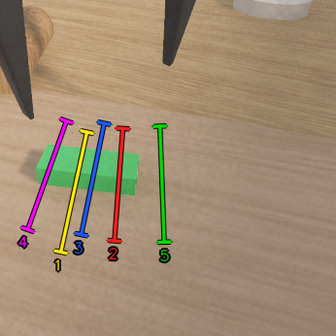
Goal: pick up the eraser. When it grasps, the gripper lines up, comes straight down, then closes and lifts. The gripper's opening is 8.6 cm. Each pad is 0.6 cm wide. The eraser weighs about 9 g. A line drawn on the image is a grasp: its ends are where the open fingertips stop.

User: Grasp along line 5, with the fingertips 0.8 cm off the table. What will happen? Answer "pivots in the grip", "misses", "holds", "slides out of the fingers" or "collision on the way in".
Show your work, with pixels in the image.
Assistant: Open fingertips: (164, 242) and (159, 126)
Way in: clear.
Between the pads: nothing. They close 0.9 cm to the side of it.
Answer: misses
